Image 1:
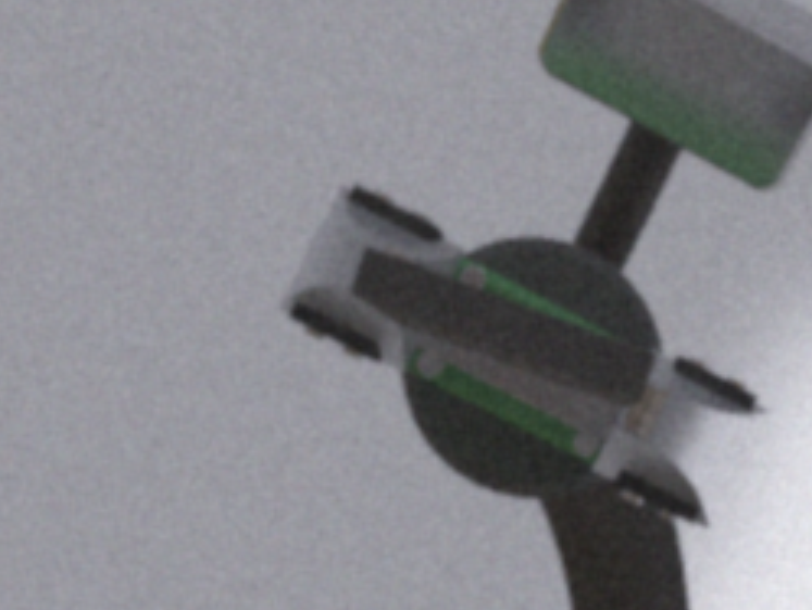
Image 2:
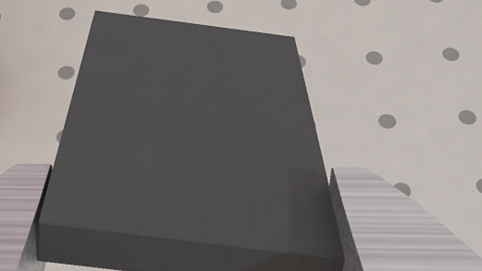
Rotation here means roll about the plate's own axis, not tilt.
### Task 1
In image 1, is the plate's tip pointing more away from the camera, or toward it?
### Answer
Toward
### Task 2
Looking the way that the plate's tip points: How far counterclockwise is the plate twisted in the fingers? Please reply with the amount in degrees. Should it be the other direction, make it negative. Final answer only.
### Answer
-7
